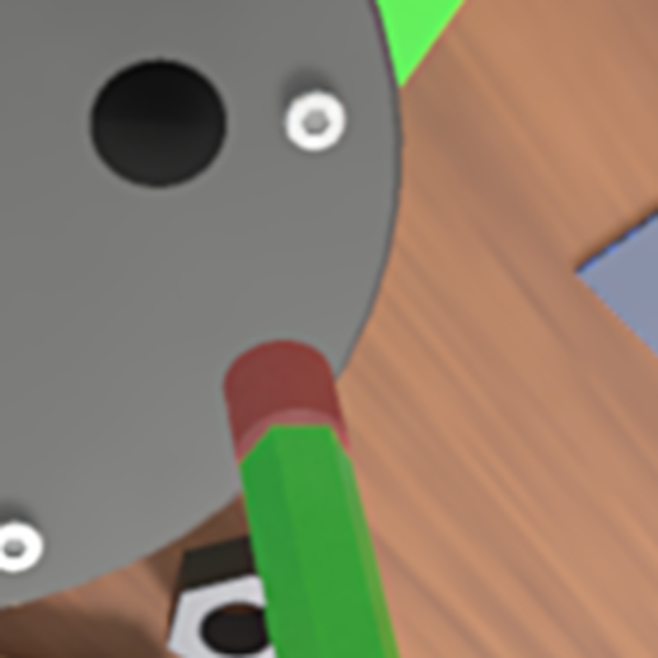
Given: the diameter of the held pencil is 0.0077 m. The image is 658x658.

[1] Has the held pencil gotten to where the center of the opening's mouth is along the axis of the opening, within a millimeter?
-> no
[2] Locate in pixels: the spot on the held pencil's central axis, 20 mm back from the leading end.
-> (320, 576)
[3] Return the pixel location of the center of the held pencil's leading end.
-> (276, 374)
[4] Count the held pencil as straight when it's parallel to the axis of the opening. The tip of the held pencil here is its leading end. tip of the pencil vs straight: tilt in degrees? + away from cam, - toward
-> -11°
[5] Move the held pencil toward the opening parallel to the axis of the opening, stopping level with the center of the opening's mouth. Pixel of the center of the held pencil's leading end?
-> (217, 156)
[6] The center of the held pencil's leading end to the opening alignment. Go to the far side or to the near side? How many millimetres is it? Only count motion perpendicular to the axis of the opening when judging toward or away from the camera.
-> near side, 3.9 mm
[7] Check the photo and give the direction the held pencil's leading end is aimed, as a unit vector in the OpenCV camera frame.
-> [-0.20, -0.67, 0.72]
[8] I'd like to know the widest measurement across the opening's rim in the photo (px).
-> 139 px
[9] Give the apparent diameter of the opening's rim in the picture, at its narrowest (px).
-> 129 px
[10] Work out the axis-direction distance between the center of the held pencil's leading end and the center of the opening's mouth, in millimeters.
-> 38.7 mm
